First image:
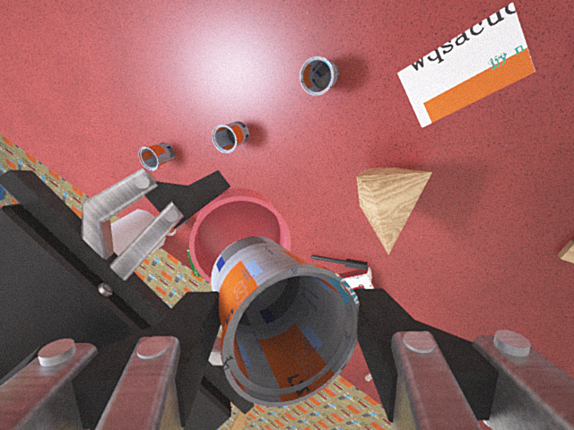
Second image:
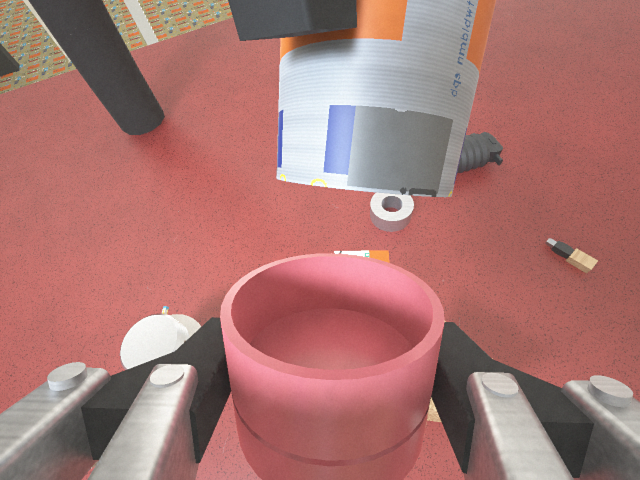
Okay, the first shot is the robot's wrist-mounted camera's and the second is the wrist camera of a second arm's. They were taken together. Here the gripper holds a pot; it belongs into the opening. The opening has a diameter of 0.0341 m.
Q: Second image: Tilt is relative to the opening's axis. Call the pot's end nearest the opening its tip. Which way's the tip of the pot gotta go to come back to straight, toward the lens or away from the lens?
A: Away
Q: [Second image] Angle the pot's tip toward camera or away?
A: away
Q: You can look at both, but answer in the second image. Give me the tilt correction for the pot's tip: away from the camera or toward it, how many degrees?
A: Away from the camera, 9.8°
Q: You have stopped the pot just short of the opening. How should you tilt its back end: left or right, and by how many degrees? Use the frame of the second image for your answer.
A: Left, 4.9°
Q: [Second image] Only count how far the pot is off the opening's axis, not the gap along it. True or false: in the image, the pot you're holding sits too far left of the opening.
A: False
